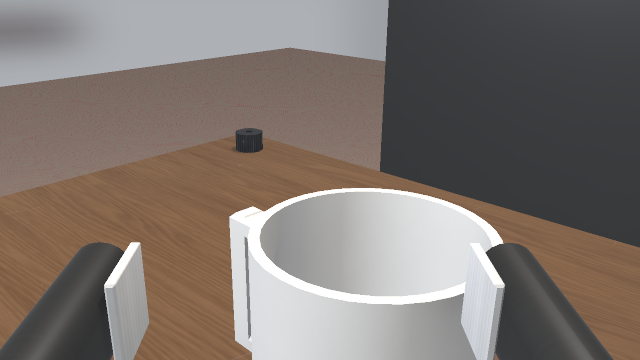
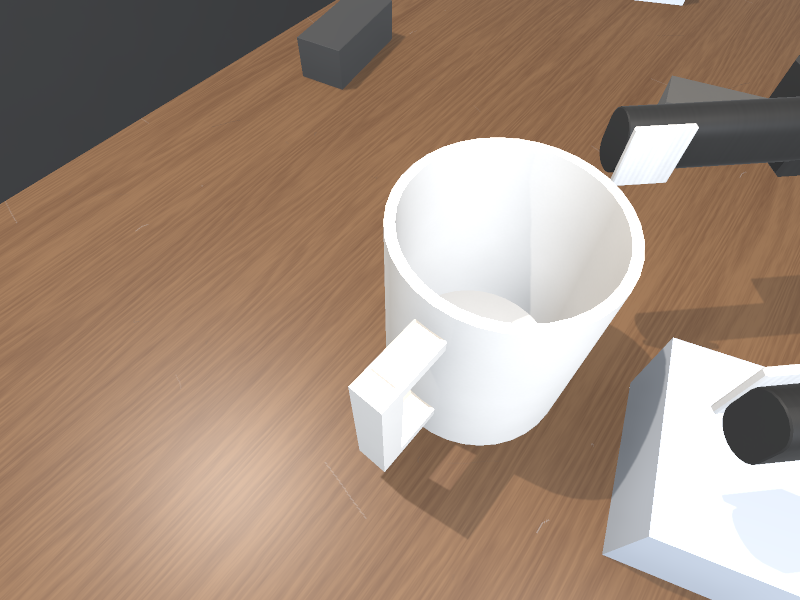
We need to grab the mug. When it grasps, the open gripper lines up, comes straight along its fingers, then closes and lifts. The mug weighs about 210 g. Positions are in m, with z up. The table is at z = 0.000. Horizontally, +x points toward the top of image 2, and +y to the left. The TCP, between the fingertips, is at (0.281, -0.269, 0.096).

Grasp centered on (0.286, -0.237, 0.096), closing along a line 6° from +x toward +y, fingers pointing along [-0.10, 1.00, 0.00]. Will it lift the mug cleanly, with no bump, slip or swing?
No.
